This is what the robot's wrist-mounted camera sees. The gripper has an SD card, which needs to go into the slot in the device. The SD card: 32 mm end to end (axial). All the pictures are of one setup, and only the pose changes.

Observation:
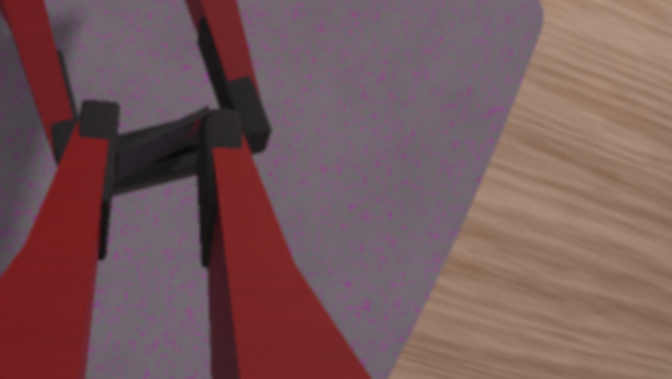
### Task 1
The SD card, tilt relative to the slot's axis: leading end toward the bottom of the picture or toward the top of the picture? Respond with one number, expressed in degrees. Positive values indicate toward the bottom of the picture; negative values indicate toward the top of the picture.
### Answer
1
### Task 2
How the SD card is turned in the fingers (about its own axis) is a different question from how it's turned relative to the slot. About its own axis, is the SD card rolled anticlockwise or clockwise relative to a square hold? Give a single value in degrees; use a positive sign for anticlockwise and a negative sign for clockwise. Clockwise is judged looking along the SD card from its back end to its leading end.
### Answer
30

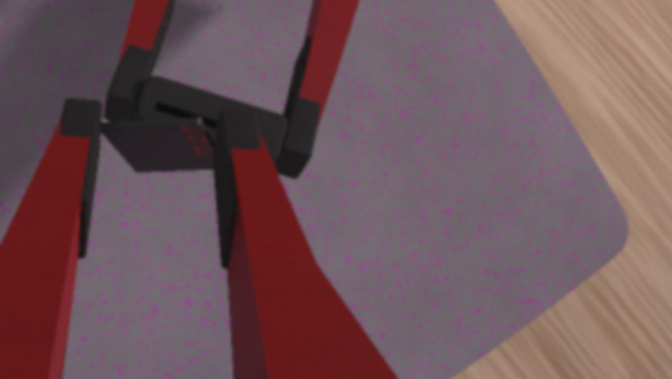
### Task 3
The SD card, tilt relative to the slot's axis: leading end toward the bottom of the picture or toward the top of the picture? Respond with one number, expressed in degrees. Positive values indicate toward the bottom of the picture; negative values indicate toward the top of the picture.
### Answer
7
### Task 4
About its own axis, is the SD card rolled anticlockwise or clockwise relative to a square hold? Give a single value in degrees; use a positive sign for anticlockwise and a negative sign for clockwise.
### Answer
1

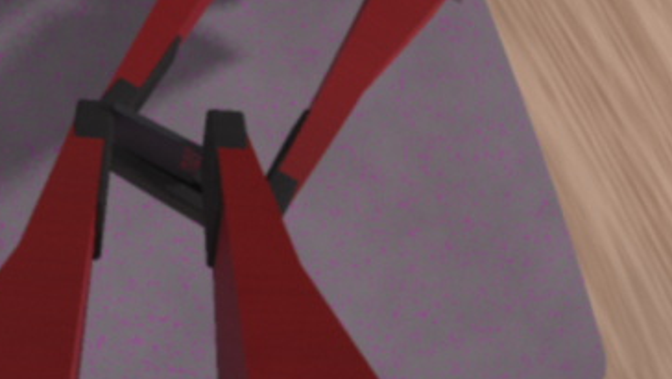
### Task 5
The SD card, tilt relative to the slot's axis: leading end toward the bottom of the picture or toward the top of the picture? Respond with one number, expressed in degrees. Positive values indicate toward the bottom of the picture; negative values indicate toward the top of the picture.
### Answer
0
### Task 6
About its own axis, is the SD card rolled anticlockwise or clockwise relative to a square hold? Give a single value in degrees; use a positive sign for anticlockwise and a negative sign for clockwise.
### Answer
-24

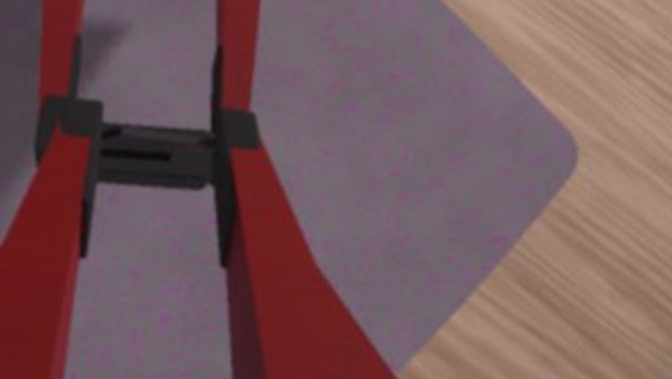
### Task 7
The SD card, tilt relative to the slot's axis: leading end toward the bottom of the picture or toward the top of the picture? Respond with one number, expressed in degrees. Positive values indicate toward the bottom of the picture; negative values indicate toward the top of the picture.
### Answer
-10
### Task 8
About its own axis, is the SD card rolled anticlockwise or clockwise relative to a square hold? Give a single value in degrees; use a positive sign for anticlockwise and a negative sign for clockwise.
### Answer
-1
